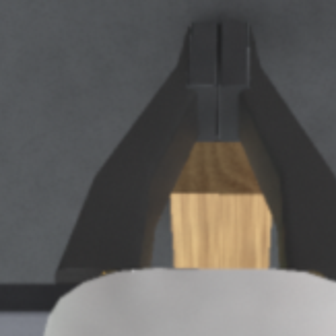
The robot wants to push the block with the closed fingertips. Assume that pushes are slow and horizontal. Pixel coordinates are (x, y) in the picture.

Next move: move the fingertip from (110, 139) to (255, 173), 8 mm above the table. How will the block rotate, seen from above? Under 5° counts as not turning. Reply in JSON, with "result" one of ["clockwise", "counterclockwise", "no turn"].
{"result": "clockwise"}
